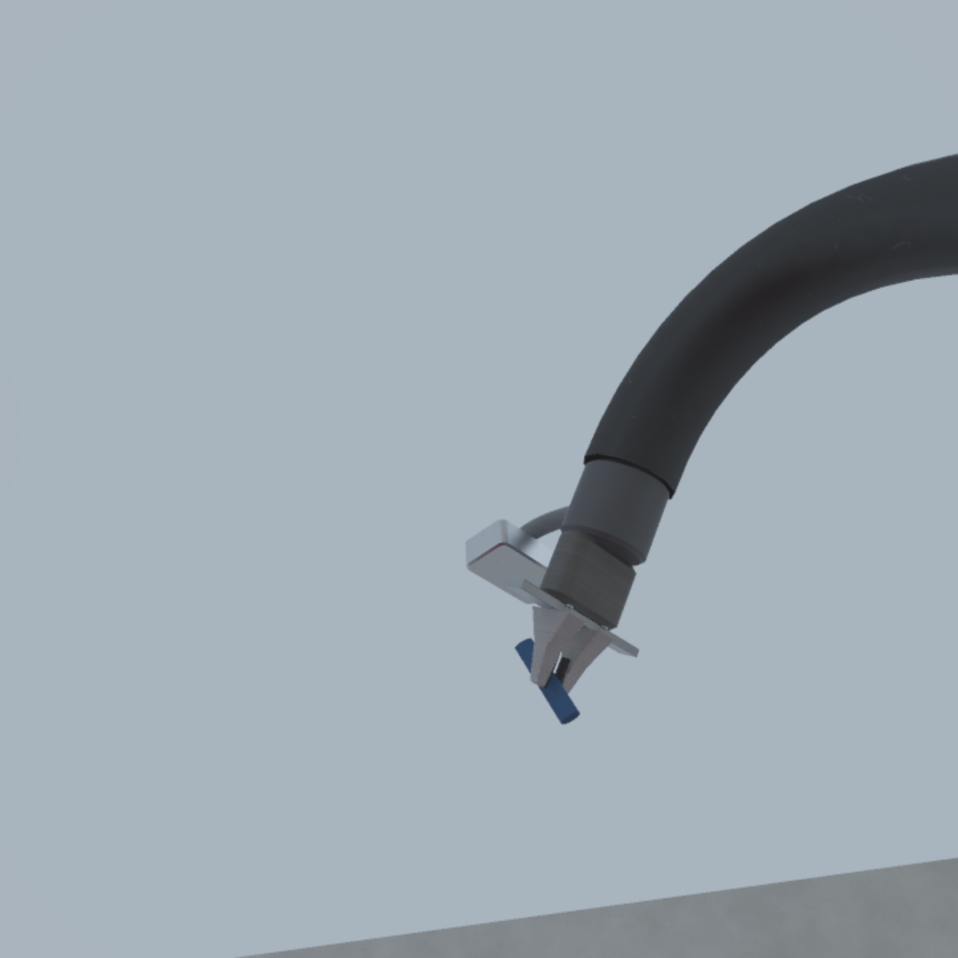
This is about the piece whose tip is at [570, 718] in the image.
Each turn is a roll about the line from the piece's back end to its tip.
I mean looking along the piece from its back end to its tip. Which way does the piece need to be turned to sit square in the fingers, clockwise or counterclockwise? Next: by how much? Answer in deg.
clockwise, 26°
